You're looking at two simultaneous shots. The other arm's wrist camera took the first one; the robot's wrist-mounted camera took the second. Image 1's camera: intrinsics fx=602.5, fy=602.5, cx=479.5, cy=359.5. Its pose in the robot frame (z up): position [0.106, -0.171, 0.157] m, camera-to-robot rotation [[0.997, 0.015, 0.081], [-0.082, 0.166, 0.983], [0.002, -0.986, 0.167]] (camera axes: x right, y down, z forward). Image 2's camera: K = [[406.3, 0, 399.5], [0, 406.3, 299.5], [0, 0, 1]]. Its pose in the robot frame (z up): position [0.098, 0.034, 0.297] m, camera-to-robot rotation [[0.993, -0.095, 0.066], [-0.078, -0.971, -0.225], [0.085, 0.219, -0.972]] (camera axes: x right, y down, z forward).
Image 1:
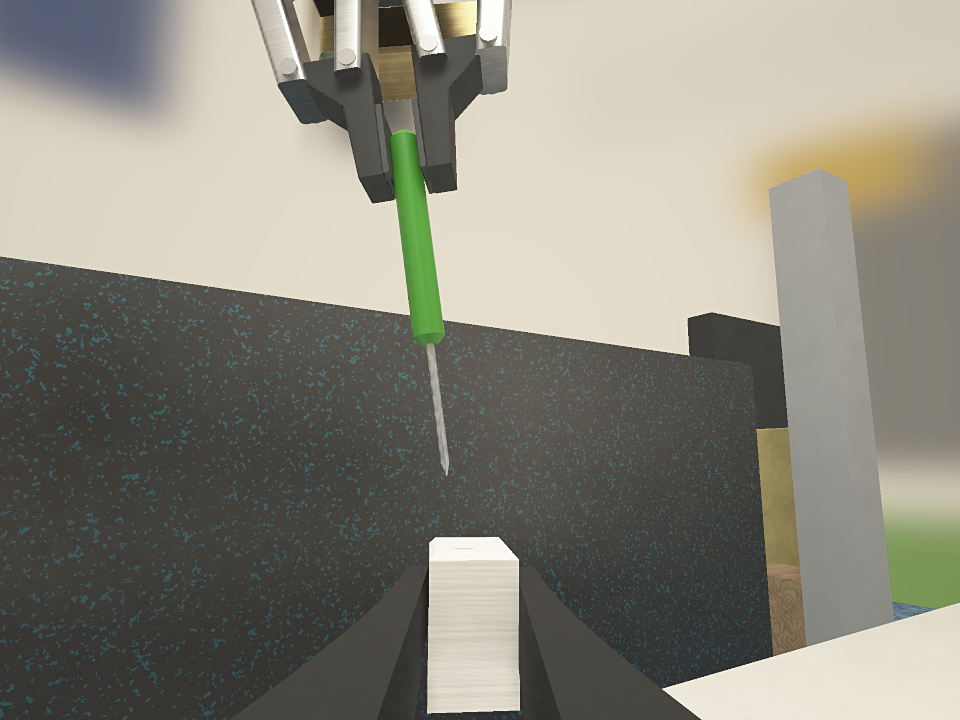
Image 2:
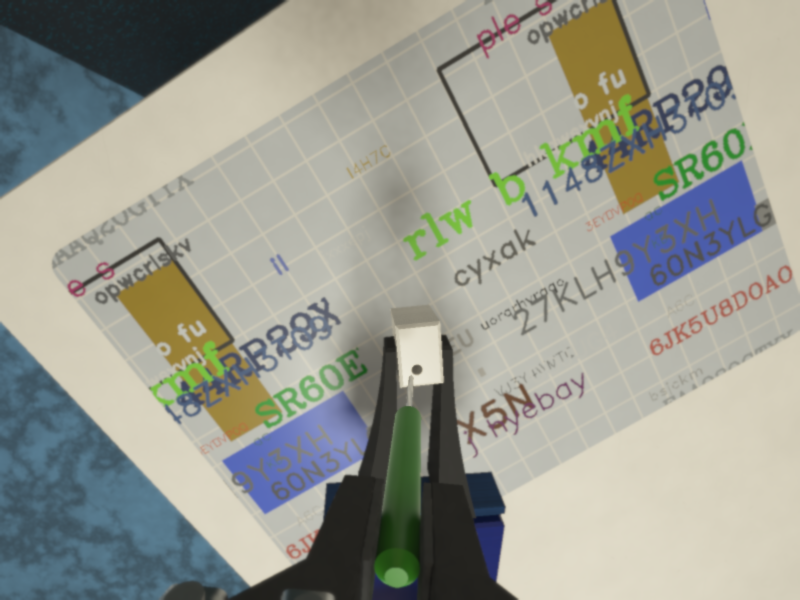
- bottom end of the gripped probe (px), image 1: (446, 475)
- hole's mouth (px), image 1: (463, 547)
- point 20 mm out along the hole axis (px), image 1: (464, 456)
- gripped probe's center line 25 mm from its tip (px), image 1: (433, 370)
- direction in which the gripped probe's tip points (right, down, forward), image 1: [0.14, 0.97, -0.18]
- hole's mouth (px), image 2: (417, 369)
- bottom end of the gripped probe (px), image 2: (411, 374)
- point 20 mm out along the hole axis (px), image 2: (423, 390)
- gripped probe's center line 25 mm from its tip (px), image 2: (409, 405)
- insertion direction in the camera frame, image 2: [-0.09, -0.22, 0.97]
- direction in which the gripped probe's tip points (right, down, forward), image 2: [0.06, -0.20, 0.98]
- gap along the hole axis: 16 mm
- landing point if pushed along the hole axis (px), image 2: (407, 359)
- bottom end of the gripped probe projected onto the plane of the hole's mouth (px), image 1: (446, 545)

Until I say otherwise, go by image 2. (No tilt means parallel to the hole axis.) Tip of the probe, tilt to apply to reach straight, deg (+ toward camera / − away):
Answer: 3°

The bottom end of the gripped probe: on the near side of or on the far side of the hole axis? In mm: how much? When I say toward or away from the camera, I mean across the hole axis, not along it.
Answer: 6 mm to the near side

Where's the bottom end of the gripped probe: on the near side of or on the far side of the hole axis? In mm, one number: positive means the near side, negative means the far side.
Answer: 6

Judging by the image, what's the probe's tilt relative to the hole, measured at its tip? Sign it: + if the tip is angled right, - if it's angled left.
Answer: 7°
